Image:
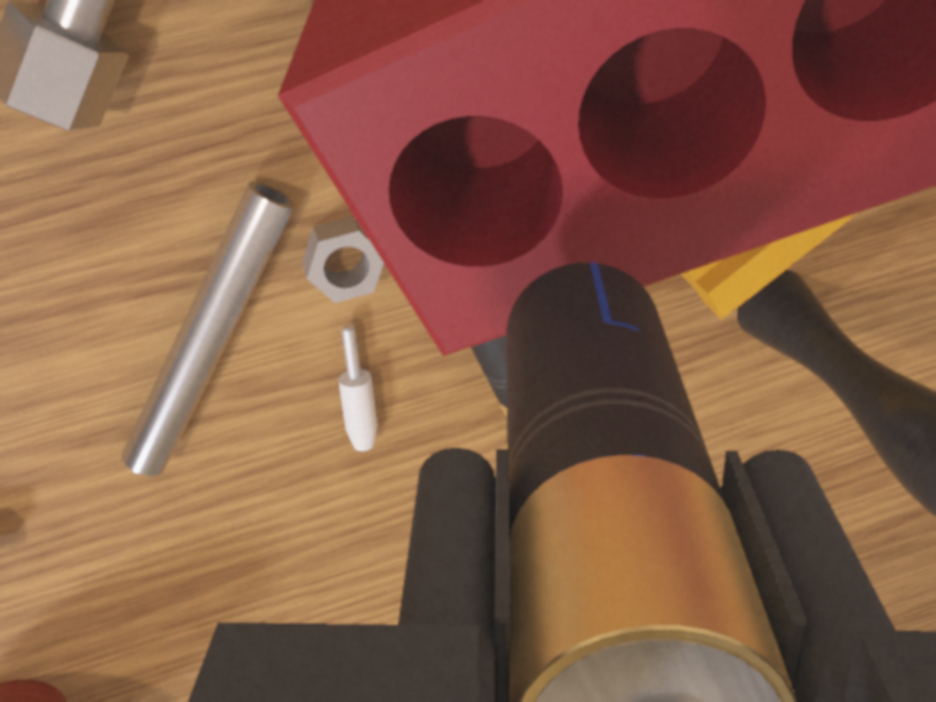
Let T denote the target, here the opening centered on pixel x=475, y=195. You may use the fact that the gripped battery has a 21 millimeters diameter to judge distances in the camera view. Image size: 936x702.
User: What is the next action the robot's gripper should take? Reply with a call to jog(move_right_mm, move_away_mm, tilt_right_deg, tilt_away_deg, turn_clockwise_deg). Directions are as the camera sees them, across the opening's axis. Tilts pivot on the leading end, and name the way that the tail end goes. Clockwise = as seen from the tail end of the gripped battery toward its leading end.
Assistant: jog(-13.7, -15.8, -1, 14, 0)
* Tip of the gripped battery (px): (582, 332)
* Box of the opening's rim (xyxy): [388, 115, 563, 267]
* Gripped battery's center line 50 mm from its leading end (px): (623, 565)
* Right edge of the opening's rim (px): (563, 190)
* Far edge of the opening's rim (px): (481, 267)
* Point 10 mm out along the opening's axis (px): (474, 236)
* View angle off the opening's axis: 31°
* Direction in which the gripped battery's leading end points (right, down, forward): [0.03, -0.44, 0.90]
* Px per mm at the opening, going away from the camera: 6.4
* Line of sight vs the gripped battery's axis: 25°
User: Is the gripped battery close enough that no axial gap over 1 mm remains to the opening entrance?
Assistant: No
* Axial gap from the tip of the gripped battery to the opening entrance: 11 mm
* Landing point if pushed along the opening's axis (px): (577, 284)
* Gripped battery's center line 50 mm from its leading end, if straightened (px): (617, 656)
